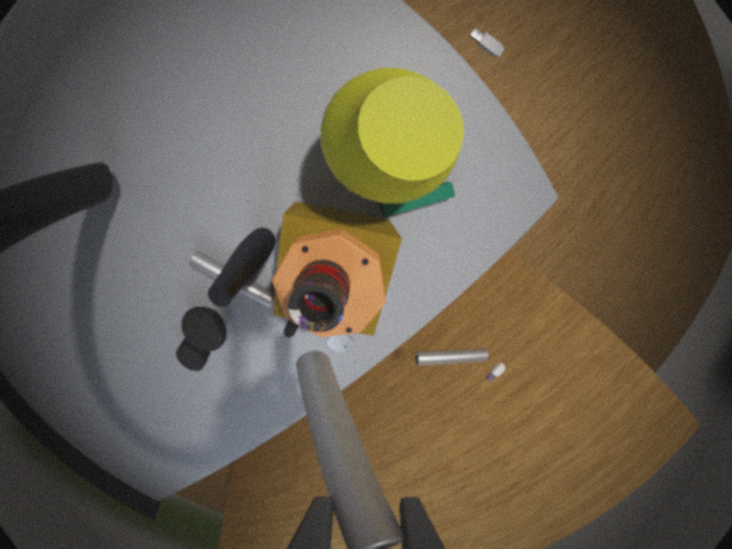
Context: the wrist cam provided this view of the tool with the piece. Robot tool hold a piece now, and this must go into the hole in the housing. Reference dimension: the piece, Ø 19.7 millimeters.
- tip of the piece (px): (313,364)
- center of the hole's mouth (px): (315,309)
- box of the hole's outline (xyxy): [297, 293, 334, 324]
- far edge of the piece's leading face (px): (310,376)
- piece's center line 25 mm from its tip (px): (322,395)
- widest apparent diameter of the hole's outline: 37 px
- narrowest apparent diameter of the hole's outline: 31 px
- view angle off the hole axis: 33°
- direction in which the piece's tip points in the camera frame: [-0.33, -0.38, 0.86]
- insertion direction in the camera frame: [0.01, -0.40, 0.92]
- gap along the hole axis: 35.3 mm
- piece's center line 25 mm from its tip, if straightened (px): (305,396)
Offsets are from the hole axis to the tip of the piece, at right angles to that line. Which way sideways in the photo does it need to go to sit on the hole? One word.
left
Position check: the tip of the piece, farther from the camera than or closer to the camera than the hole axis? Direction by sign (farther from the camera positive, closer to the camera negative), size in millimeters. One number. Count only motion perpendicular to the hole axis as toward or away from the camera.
13.5
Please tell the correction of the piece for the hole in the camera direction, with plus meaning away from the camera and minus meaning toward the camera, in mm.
-13.5 mm
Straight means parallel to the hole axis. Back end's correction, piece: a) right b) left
b
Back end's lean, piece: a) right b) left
a
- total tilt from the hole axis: 20°
